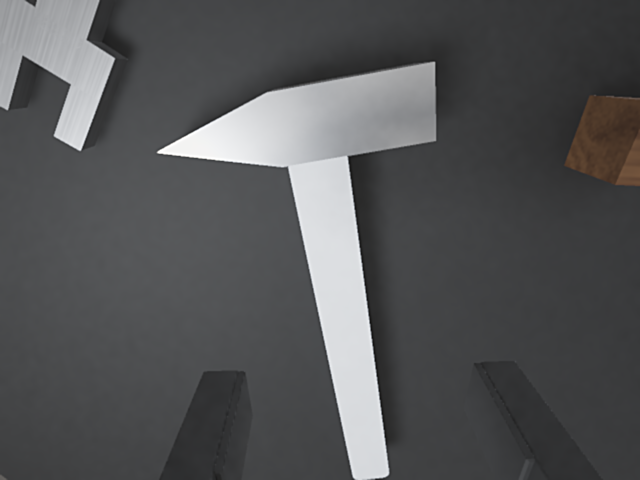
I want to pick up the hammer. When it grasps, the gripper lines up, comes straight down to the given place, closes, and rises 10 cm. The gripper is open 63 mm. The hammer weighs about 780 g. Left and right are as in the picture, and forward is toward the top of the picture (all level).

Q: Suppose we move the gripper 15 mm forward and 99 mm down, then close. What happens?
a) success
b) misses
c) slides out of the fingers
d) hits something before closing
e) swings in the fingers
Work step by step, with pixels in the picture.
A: Open fingertips: [277, 215] and [397, 211]
Their height above the table: 12 mm
Way in: clear.
The fingers overlap it by 11 mm from their tips.
Width at the pads: 30 mm
Once gripped, the pads press on it about 10° from head-on.
Weight: about 780 g
Center of mass: [324, 156], 30 mm horizontally from the middle of where it's gripped
That's more twist than the pads can resist.
Answer: e

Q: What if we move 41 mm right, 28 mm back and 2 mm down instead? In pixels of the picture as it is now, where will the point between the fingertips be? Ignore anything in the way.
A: [478, 443]

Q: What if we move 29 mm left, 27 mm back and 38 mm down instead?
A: [275, 361]

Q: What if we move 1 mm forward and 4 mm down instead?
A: [357, 374]
